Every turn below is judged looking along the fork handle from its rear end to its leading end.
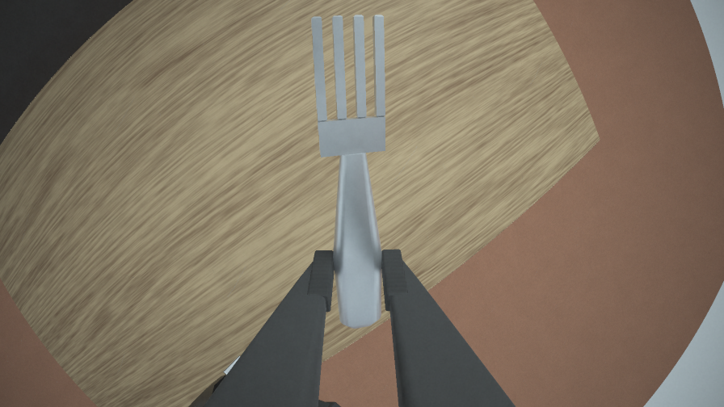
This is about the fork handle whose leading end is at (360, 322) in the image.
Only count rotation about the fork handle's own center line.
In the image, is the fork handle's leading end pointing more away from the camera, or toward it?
Away
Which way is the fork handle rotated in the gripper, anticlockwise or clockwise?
Anticlockwise
